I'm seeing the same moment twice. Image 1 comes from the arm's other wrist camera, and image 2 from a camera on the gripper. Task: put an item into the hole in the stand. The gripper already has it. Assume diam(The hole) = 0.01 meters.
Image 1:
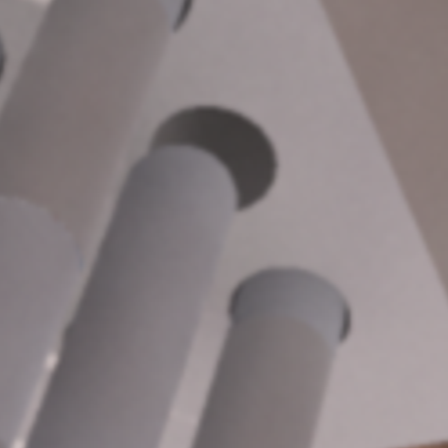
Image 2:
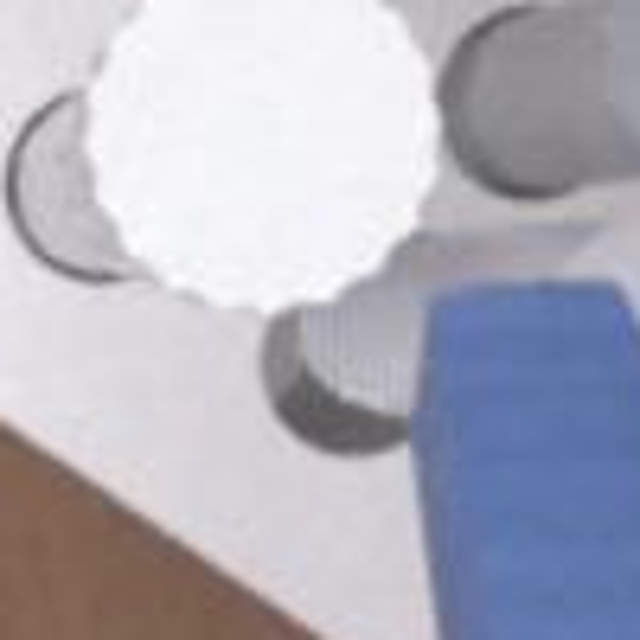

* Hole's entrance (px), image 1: (212, 161)
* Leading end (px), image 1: (182, 187)
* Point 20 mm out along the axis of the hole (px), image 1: (151, 337)
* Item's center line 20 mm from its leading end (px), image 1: (120, 365)
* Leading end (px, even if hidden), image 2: (380, 320)
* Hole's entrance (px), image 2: (355, 361)
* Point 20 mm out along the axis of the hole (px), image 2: (438, 376)
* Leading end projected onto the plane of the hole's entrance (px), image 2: (373, 319)
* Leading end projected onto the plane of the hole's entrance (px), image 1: (188, 173)

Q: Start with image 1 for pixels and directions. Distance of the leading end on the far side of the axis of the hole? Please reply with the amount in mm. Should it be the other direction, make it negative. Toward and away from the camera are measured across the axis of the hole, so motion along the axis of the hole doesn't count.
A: 2

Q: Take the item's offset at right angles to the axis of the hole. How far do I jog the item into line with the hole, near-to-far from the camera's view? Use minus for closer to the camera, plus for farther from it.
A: -2 mm

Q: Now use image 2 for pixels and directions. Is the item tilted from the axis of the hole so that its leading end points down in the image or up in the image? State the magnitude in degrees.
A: 0°
